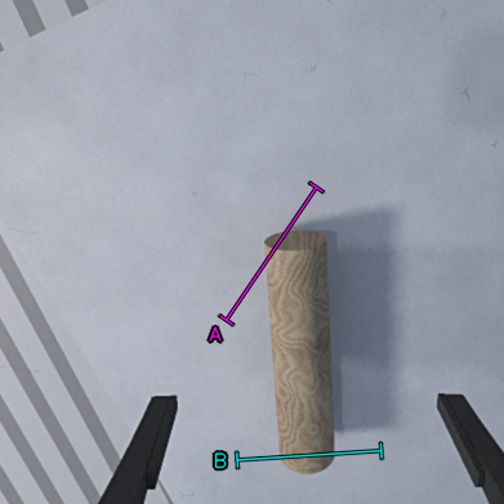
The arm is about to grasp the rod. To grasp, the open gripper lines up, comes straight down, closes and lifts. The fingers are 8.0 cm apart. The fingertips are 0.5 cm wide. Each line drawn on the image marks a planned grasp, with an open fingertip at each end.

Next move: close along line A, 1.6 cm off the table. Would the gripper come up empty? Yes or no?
Yes
